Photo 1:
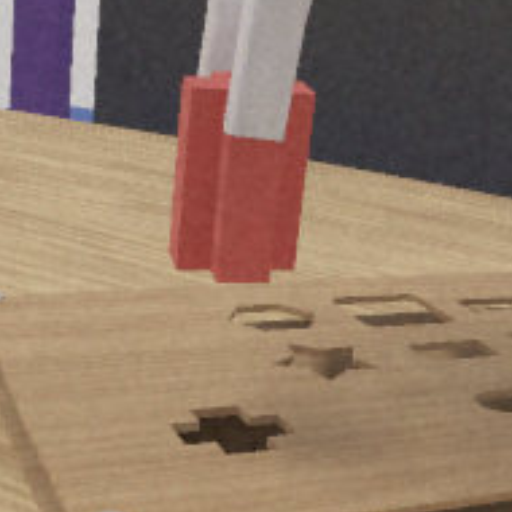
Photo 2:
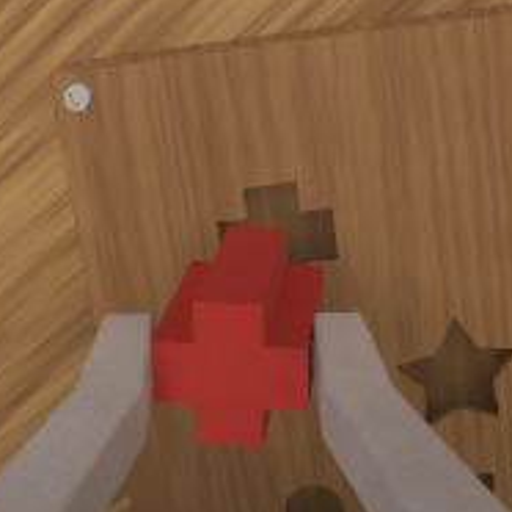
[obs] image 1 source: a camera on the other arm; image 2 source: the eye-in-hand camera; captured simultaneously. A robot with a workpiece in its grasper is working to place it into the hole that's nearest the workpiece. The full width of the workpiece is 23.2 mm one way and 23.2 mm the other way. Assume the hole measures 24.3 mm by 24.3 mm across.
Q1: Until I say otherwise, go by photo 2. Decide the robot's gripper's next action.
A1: Swing the workpiece's rear end 5° right, pivoting on its leading end. Turn it 8° counterclockwise, as seen from its rear end. Shift the workpiece 3.3 mm right and 2.6 mm to the far side. Then guide it straight in.
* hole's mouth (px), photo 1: [232, 429]
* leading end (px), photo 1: [231, 261]
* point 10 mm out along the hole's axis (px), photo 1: [234, 384]
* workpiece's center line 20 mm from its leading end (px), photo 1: [240, 162]
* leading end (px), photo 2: [257, 290]
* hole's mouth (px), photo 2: [277, 240]
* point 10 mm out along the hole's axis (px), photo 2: [277, 256]
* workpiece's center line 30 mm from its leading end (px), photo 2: [233, 362]
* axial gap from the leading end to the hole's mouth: 36.8 mm
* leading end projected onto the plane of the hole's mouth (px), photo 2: [262, 227]
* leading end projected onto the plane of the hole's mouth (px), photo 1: [222, 435]
